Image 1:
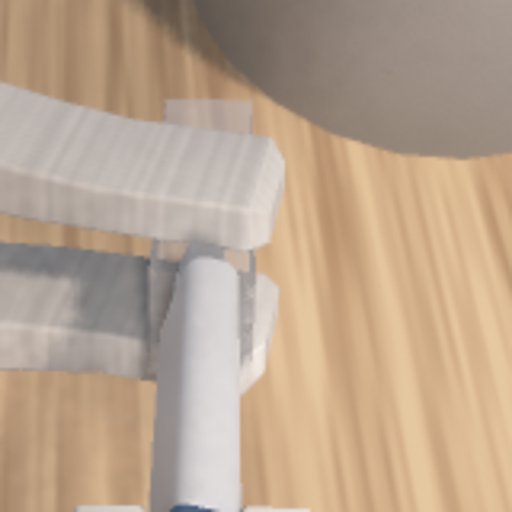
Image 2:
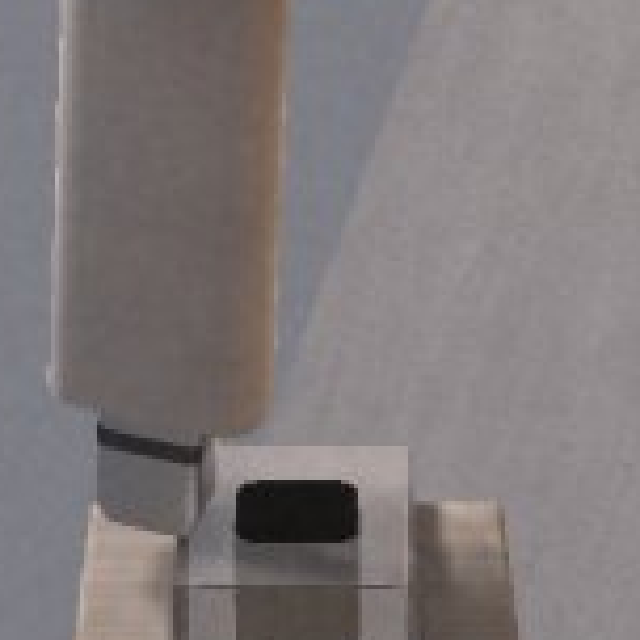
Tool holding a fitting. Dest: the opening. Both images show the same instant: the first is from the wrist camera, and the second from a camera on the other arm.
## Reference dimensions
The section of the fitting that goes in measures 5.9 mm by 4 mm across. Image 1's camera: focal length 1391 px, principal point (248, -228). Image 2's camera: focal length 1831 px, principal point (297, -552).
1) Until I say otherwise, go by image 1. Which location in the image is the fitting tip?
(199, 261)

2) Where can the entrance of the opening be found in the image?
(201, 323)

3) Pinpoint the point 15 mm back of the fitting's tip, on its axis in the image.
(196, 370)

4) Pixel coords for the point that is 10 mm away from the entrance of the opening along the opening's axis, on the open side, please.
(198, 392)

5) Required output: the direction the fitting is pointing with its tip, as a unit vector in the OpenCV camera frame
[-0.01, -0.33, 0.94]

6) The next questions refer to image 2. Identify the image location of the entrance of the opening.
(297, 511)

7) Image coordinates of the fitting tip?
(155, 510)

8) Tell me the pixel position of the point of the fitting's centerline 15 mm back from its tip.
(165, 248)

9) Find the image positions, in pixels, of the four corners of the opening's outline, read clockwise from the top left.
(236, 480), (357, 480), (360, 542), (233, 542)

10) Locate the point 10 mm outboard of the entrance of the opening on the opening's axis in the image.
(297, 338)

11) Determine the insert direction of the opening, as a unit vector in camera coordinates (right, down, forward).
[0.00, 0.99, 0.12]

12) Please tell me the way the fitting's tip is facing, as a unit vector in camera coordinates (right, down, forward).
[-0.04, 0.99, 0.11]

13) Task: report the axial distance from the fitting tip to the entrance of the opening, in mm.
0.3

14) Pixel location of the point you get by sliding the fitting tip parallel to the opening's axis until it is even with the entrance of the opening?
(155, 514)

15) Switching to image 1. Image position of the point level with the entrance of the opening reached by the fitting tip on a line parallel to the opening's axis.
(200, 259)

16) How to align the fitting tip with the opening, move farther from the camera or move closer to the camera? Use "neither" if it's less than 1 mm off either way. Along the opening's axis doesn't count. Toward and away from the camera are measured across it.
farther

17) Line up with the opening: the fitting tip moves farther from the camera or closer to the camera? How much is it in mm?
7.7 mm farther

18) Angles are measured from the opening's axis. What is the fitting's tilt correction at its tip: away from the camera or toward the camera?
The tip needs 3° away from the camera.

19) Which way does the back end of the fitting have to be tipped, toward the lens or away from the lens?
Toward the lens

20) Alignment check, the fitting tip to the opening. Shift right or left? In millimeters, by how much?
0.4 mm right

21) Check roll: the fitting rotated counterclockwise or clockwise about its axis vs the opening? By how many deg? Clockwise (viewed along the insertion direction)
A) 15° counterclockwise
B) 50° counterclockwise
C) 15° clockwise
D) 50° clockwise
C

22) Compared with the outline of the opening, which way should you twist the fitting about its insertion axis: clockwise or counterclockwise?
Twist it counterclockwise.
